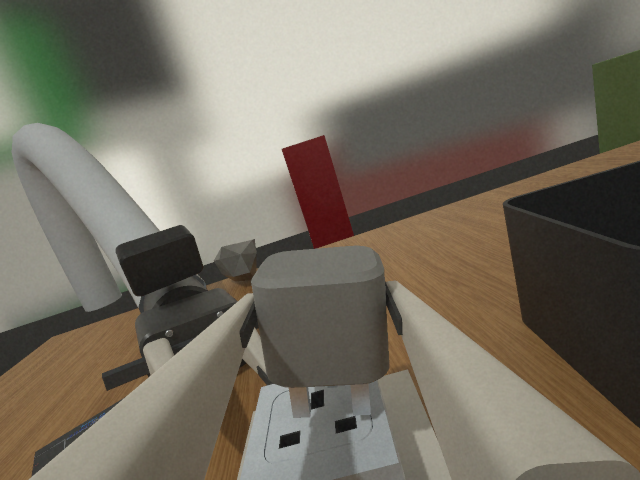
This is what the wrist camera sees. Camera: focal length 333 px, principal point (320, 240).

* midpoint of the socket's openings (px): (317, 412)
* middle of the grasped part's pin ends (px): (332, 394)
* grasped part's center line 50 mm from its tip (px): (319, 277)
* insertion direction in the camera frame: [0.30, 0.92, 0.25]
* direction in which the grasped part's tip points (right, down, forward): [0.10, 0.96, 0.26]
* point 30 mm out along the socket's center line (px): (293, 350)
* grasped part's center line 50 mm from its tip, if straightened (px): (292, 282)
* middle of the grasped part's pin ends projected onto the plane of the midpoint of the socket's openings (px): (336, 407)
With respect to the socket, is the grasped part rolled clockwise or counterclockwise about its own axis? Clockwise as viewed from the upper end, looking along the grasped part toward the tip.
clockwise
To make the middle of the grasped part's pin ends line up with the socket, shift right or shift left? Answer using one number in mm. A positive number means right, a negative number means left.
-8.0
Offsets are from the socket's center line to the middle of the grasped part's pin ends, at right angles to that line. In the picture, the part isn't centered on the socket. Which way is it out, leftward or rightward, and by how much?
Rightward, 8.0 mm
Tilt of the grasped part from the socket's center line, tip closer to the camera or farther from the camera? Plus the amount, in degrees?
farther, 3°
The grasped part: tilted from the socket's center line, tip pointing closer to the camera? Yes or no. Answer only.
no
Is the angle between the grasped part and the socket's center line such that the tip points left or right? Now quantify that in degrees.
left, 11°
